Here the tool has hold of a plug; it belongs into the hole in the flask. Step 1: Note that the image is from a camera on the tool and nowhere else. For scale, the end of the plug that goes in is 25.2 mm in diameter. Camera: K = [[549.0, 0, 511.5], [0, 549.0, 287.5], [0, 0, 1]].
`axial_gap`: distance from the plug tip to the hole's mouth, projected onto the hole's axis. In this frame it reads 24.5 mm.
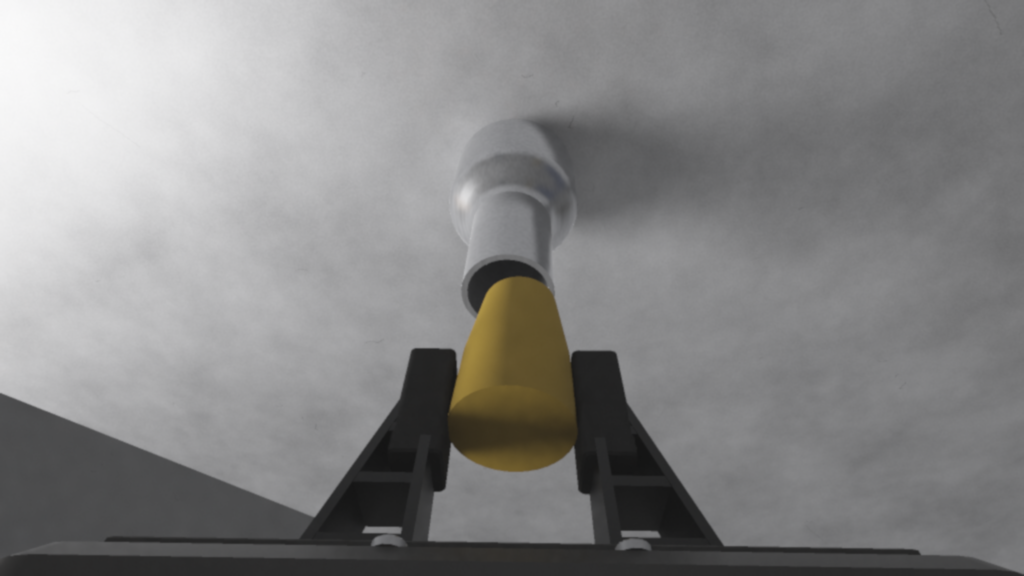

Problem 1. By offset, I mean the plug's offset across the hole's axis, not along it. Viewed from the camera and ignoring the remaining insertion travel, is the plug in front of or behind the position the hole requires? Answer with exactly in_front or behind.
in_front

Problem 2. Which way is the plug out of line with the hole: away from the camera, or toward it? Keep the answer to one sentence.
It is out of line toward the camera.

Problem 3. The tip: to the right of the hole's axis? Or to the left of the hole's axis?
right

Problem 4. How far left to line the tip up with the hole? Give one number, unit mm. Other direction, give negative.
+4

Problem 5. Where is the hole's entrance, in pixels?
[507, 293]

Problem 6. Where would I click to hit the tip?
[519, 306]

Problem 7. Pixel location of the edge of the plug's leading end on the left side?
[483, 304]

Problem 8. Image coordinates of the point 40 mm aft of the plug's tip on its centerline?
[512, 424]

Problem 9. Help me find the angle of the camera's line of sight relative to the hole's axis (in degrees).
37 degrees

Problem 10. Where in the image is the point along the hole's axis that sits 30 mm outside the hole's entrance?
[503, 359]

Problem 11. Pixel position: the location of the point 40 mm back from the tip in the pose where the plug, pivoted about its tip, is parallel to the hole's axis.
[516, 425]

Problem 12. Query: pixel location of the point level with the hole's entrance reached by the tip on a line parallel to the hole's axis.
[521, 256]
